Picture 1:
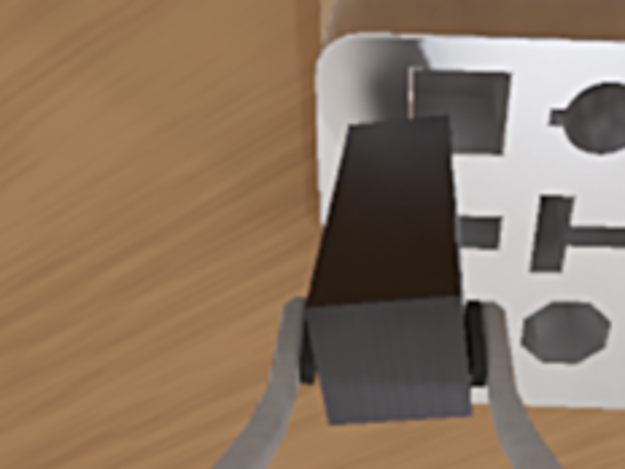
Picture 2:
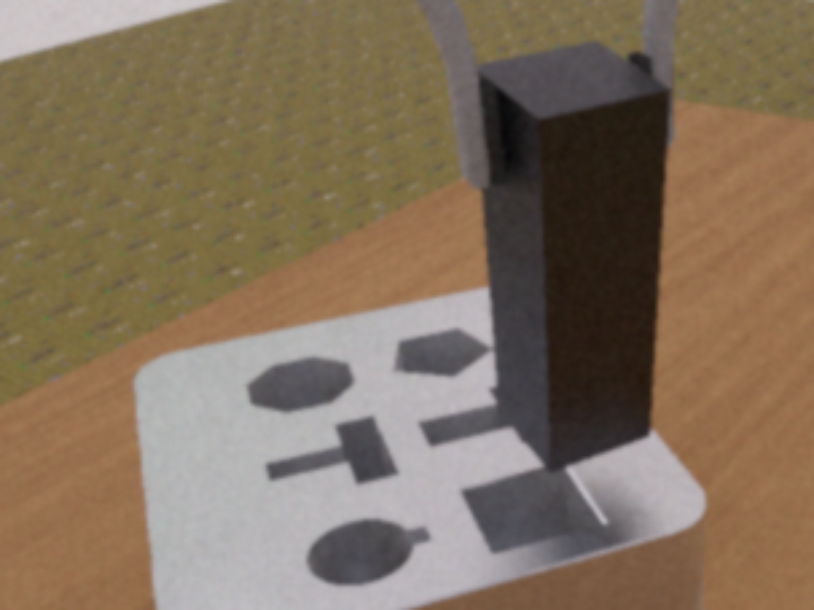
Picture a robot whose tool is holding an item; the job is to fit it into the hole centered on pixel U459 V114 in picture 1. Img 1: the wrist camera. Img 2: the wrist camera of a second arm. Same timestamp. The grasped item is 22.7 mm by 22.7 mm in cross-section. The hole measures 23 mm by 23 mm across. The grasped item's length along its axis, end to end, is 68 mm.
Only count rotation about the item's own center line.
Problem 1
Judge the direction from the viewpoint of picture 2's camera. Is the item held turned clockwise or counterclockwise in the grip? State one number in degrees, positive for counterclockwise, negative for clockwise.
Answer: 8
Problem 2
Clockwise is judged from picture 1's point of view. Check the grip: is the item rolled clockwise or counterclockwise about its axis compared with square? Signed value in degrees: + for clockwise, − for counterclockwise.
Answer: -8
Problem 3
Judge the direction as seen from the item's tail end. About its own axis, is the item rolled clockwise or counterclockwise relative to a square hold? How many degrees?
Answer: Counterclockwise, 8°
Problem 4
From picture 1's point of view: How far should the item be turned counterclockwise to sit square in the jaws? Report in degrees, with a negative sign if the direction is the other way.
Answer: -8
